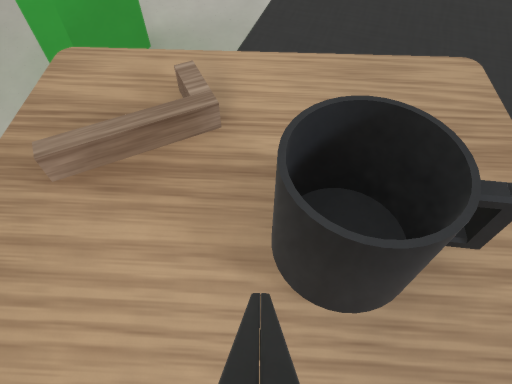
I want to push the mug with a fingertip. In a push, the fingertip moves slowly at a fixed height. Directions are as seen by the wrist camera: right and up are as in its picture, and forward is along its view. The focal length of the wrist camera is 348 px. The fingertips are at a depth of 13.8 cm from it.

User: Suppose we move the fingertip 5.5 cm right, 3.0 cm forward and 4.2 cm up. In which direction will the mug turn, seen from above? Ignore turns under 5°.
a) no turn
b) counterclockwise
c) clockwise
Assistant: a

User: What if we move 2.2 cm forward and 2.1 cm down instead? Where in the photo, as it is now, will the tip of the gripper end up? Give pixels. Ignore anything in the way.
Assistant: (259, 329)

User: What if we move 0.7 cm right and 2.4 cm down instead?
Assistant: (279, 357)
